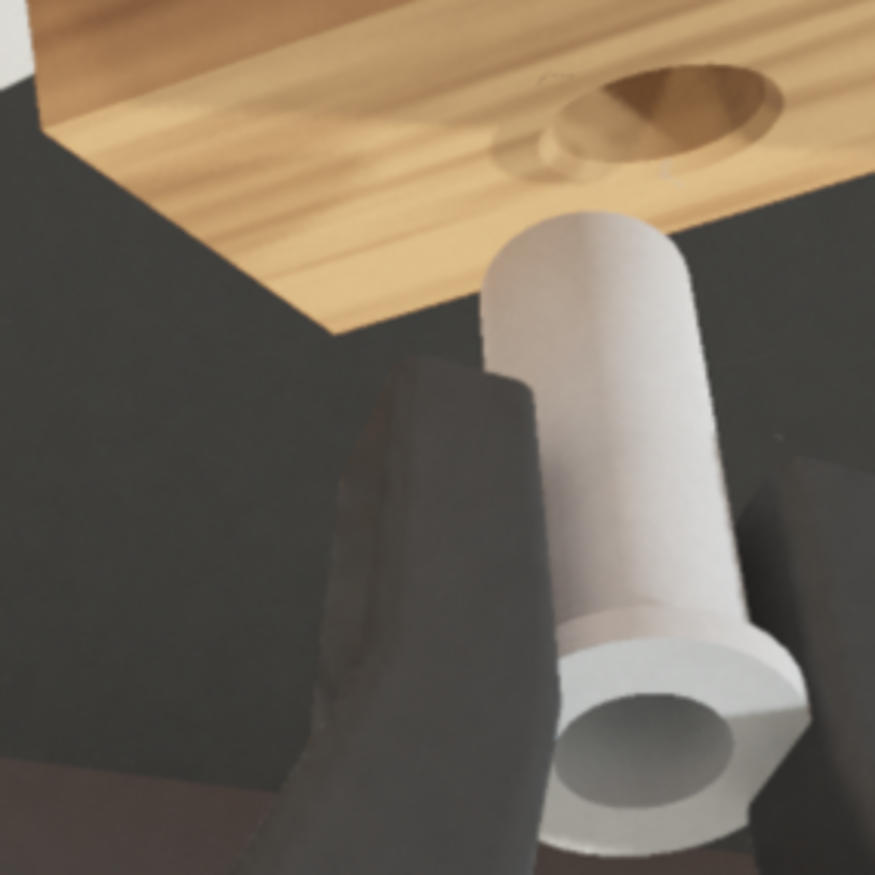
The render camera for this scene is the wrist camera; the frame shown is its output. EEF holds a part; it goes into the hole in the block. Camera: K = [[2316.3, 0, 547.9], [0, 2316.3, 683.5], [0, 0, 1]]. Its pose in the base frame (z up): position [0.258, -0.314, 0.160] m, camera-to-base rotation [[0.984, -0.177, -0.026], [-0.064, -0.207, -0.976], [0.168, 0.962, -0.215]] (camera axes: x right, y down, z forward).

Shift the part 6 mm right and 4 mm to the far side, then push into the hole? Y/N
No. Tilt the part's rear end 29 degrees to the far side, pivoting on its leading end. Then make that move, and guide it straight in.

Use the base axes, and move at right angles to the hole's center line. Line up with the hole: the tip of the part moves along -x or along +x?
+x

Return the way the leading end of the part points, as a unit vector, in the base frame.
[0.04, -0.48, -0.88]

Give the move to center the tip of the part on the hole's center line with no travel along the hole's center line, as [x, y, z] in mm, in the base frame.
[6.3, -3.6, 0.0]

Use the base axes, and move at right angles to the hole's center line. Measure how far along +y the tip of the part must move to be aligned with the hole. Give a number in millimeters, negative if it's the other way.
-4

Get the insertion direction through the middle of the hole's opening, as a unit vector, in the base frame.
[0.00, 0.00, -1.00]
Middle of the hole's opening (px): (661, 126)
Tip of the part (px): (584, 295)
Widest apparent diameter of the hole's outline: 219 px
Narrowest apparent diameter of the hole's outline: 95 px
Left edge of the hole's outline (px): (554, 148)
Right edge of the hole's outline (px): (768, 104)
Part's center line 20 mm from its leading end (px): (616, 546)
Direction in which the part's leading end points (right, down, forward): [-0.07, -0.75, 0.66]
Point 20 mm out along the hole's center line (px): (723, 443)
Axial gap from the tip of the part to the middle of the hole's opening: 11 mm
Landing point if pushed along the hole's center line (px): (552, 119)
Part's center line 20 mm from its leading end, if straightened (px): (647, 633)
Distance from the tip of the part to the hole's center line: 7 mm
